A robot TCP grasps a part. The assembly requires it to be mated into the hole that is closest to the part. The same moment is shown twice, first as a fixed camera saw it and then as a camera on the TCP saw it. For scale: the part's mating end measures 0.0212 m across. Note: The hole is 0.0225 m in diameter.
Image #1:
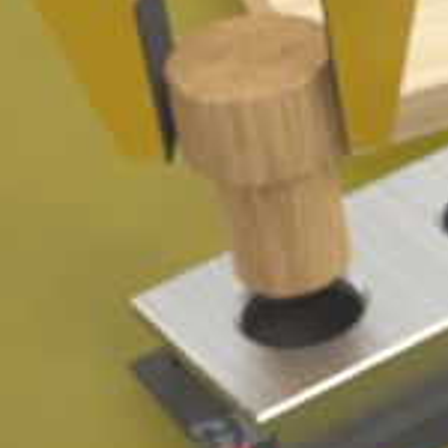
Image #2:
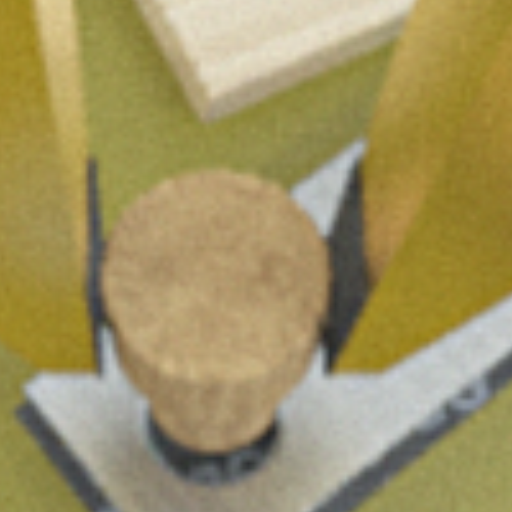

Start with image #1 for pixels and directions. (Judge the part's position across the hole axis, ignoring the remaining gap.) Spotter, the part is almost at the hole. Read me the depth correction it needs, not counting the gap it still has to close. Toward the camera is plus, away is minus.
+1.7 mm
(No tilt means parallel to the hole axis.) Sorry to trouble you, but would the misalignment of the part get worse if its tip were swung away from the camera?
No
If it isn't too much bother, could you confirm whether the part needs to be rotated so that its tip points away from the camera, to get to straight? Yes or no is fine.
Yes
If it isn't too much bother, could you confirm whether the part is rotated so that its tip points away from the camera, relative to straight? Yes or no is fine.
No
